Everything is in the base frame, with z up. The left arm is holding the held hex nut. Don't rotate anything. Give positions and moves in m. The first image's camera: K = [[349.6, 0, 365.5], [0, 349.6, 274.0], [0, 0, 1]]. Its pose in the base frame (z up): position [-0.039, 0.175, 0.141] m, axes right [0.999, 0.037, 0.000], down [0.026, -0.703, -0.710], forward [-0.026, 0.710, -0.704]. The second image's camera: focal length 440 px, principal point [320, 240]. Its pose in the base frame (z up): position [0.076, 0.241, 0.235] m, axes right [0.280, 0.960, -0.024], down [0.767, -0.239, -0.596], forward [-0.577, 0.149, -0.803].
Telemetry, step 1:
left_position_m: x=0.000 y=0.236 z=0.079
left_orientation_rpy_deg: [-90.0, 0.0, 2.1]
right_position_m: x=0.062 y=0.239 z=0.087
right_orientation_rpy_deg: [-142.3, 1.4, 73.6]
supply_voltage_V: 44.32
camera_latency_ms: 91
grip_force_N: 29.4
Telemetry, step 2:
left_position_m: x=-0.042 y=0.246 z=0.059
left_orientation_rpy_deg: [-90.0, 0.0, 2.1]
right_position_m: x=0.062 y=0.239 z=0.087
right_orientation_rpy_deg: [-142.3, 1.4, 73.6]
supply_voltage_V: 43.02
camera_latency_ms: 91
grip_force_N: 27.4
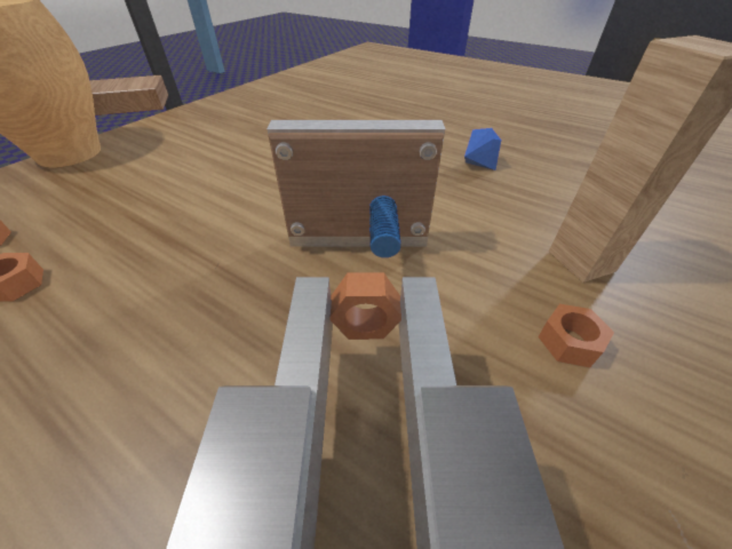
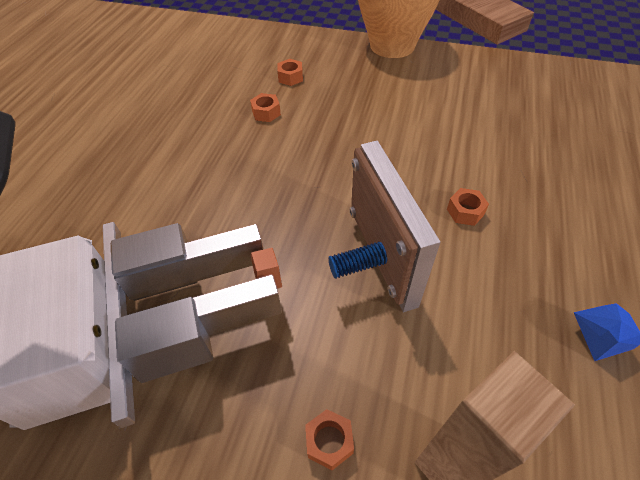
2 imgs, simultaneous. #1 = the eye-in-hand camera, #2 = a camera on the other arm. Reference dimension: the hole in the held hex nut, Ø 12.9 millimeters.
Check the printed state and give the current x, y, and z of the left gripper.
x=-0.042 y=0.246 z=0.059
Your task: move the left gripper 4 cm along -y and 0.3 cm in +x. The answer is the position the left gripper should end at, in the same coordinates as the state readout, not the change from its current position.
x=-0.039 y=0.206 z=0.059
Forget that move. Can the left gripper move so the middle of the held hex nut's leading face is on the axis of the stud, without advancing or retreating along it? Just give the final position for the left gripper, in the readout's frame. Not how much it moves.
x=-0.035 y=0.246 z=0.057
